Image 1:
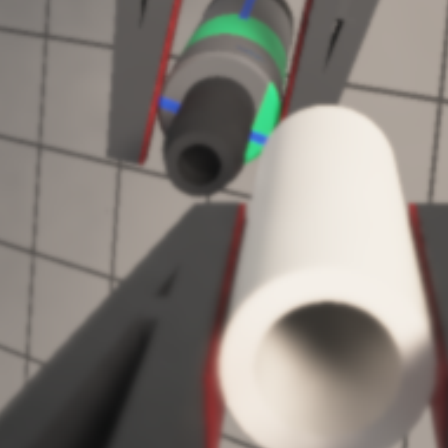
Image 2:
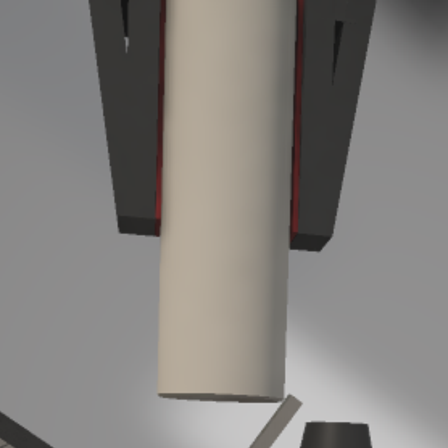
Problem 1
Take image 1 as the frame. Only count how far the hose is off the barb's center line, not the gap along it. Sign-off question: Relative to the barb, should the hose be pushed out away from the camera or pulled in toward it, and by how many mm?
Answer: Out away from the camera, 2.6 mm
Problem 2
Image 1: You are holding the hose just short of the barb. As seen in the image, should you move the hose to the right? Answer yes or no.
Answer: No
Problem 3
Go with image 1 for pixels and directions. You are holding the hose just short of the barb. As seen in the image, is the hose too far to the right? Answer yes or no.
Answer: Yes
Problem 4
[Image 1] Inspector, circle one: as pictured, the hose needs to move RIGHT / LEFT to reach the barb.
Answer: Left
